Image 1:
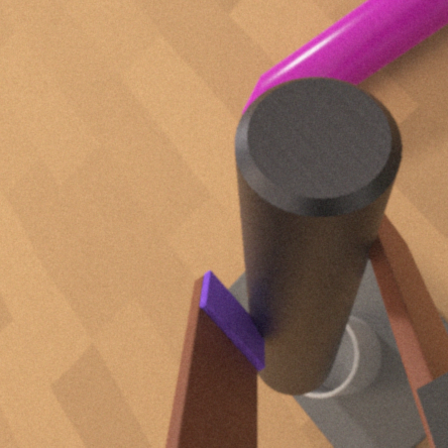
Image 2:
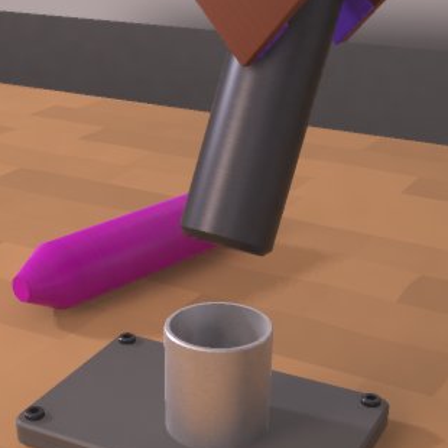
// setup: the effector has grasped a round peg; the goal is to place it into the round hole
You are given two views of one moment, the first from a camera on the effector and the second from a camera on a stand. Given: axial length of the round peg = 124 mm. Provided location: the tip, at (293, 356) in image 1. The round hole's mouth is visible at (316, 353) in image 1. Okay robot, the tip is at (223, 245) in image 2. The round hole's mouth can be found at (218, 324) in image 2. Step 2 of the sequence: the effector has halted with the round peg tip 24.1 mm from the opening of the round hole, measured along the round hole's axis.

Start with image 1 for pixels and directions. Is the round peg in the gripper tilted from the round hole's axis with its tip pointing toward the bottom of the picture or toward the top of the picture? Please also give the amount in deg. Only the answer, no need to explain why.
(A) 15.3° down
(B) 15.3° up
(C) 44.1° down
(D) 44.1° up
A
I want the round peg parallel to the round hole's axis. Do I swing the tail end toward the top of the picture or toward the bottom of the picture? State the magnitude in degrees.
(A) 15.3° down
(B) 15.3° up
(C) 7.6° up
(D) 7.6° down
A
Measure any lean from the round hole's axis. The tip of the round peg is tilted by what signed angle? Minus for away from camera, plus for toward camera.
-22.9°
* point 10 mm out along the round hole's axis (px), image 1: (306, 352)
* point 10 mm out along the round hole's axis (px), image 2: (219, 292)
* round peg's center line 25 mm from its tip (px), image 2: (249, 154)
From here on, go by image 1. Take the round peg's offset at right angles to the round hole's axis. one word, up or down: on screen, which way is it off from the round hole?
down
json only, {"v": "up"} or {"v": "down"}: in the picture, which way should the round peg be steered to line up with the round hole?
{"v": "up"}
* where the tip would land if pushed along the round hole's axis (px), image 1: (317, 356)
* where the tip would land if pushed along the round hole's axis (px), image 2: (221, 326)
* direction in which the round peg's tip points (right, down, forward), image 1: [0.03, 0.47, 0.88]
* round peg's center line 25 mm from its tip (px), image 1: (295, 332)
